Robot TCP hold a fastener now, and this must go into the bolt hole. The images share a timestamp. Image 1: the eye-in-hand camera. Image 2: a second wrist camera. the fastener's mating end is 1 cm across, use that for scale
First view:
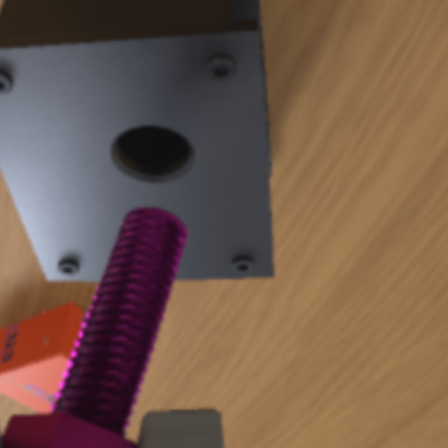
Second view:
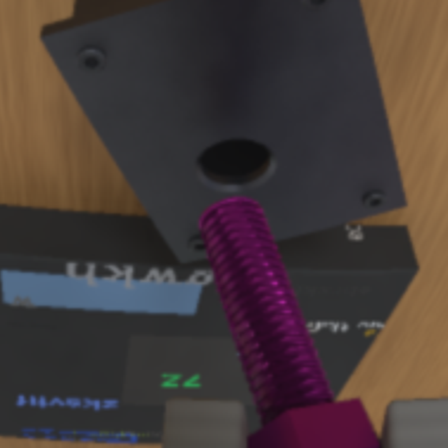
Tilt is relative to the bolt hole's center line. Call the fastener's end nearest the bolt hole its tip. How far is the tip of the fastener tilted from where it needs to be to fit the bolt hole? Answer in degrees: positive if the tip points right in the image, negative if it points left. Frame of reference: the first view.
+10°
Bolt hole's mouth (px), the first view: (152, 155)
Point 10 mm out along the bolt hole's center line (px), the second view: (241, 216)
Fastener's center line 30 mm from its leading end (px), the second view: (292, 395)

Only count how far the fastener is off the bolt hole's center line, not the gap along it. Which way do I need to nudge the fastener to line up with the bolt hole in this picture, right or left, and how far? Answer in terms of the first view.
Left, 1.6 mm
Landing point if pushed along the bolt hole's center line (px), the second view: (223, 157)
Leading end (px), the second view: (230, 216)

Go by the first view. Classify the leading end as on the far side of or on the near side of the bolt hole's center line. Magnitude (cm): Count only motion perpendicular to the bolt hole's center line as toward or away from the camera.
Far side, 0.25 cm

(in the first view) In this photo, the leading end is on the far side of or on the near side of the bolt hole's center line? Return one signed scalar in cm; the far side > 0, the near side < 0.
0.25
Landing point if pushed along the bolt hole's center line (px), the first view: (162, 167)
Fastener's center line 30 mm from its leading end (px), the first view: (92, 407)
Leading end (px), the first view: (156, 227)
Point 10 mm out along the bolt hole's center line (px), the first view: (147, 205)
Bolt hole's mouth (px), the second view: (235, 166)

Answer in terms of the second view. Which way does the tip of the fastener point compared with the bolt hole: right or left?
Left

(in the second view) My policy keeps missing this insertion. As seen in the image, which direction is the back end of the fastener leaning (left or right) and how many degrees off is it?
Right, 10 degrees
